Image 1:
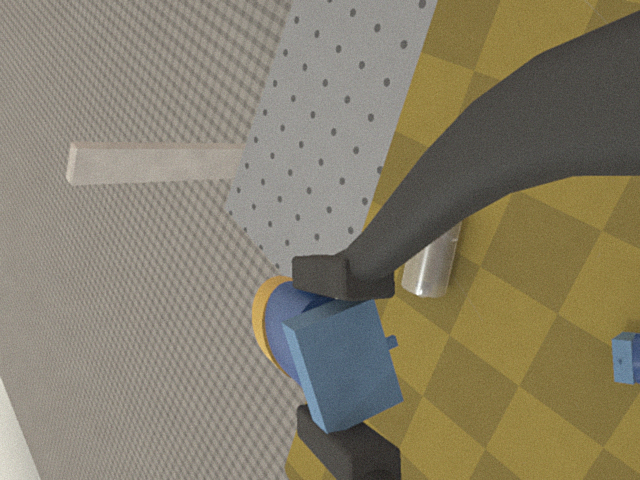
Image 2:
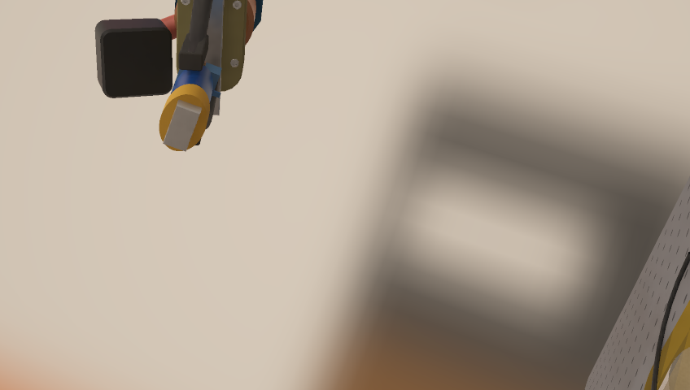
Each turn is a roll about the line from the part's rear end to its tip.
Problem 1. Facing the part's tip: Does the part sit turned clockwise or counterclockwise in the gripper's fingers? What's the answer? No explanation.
Clockwise

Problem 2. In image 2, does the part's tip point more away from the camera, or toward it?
Toward

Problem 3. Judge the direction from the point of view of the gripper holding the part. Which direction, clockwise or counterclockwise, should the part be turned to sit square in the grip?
Clockwise
